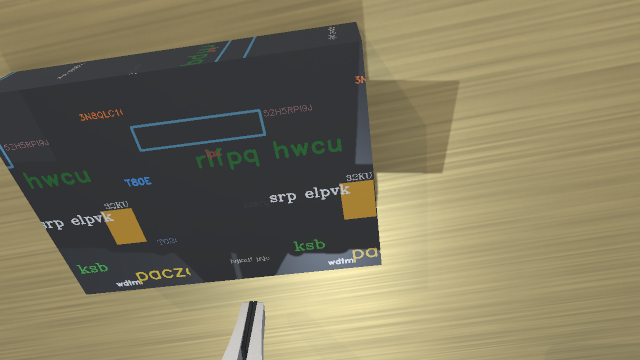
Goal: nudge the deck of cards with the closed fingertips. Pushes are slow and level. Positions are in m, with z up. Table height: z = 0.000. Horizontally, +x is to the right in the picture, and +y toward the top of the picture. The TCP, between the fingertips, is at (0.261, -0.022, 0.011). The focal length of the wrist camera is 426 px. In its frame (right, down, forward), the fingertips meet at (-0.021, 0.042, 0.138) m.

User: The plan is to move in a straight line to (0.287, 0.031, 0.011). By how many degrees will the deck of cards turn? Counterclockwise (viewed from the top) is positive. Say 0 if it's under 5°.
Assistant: 33
